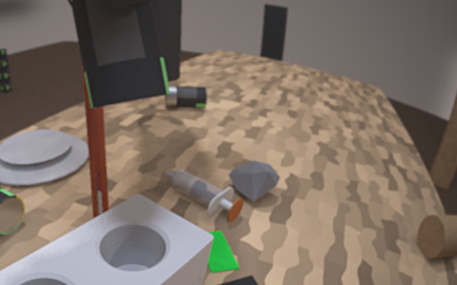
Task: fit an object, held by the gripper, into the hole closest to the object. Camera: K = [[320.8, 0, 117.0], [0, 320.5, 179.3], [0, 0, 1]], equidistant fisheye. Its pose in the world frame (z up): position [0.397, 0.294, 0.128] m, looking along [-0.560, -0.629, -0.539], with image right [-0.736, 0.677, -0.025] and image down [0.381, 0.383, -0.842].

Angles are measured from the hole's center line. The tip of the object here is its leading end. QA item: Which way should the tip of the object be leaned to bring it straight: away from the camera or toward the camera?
The tip should be leaned 19° away from the camera.
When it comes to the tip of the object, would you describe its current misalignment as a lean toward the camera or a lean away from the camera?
Toward
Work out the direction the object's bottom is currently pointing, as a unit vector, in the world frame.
[0.10, 0.35, -0.93]
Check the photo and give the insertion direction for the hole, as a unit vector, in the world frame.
[0.00, 0.00, -1.00]
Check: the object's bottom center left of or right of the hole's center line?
left
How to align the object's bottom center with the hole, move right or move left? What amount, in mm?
right, 0.9 mm
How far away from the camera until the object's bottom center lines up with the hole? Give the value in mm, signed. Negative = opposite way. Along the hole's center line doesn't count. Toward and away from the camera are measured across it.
-7.0
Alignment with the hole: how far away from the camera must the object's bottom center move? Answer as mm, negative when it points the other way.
-7.0
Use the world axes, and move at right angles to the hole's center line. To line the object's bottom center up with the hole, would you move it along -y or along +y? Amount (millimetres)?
+y, 5.6 mm
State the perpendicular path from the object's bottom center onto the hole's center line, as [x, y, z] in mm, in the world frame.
[4.2, 5.6, 0.0]
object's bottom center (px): [130, 101]
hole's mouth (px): [132, 243]
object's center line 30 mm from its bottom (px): [117, 31]
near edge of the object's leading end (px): [127, 101]
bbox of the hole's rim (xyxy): [99, 222, 166, 268]
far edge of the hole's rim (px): [132, 221]
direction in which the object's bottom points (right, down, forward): [0.19, 0.96, 0.23]
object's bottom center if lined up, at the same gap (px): [133, 107]
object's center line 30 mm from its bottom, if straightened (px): [129, 29]
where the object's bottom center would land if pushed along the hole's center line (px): [131, 234]
